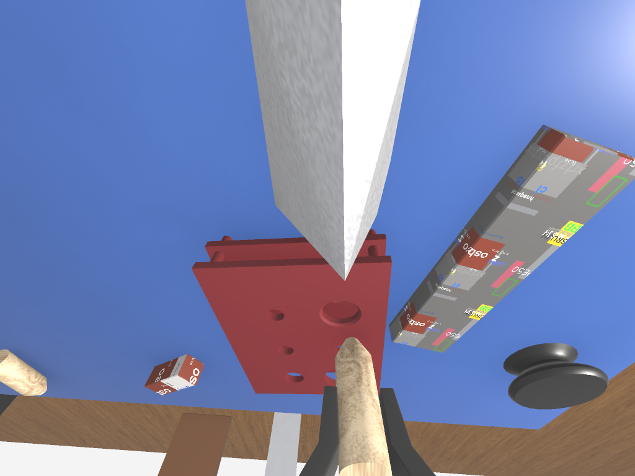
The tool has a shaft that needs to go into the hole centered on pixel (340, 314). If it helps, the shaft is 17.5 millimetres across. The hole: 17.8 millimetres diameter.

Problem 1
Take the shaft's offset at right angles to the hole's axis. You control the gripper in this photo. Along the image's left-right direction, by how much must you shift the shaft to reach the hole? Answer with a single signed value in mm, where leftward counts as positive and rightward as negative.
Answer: +5.0 mm
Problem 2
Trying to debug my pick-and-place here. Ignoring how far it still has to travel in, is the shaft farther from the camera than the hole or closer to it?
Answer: Farther
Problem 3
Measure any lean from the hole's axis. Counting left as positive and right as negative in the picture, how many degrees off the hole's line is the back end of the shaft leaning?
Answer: -2°
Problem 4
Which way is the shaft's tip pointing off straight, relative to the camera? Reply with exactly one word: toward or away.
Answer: away
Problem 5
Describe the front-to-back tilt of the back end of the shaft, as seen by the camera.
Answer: Leaning toward the camera
